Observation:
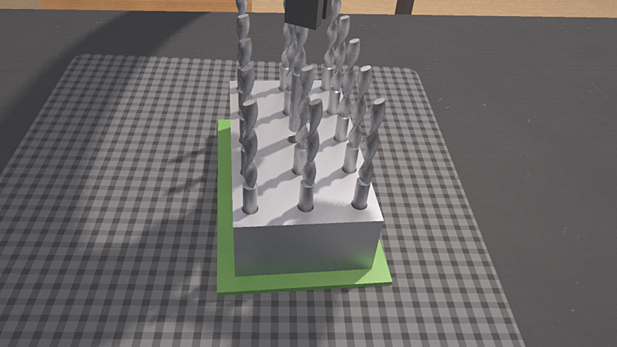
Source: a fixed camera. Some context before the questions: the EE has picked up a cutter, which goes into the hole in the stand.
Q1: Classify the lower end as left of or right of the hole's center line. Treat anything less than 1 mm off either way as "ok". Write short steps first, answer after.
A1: Lower end at (294, 129), hole at (293, 139)
Gap along the axis ≈ 9.2 mm
Pushed straight in, it lands at (294, 139)
Its miss has a component of 0.3 px right
Scale that way ≈ 1.34 px/mm
Offset = 0.3 / 1.34 = 0.2 mm
Final answer: ok
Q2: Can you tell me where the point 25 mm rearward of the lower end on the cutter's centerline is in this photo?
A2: (296, 100)
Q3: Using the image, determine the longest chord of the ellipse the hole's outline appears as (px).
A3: 13
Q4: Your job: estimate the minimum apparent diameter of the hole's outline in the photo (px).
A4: 8
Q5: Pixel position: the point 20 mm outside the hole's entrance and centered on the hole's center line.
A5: (295, 116)
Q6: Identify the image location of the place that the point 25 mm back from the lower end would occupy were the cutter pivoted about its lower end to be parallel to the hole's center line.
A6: (296, 100)
